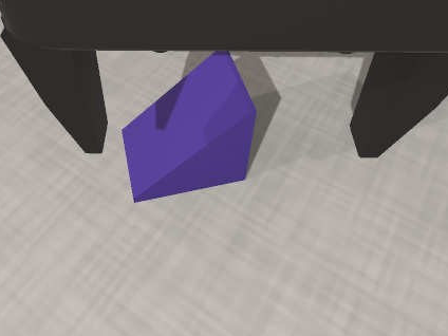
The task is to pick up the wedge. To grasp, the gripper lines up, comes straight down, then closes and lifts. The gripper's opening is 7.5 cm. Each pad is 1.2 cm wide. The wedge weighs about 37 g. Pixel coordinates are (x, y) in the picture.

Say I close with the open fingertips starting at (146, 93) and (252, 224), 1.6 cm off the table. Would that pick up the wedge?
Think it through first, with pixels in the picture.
Way in: clear.
The fingers overlap it by 2.0 cm from their tips.
Width at the pads: 3.9 cm
Once gripped, the pads press on it about 15° from head-on.
Weight: about 37 g
Center of mass: (196, 131), 0.6 cm horizontally from the middle of where it's gripped
The pads can hold that.
Answer: Yes.
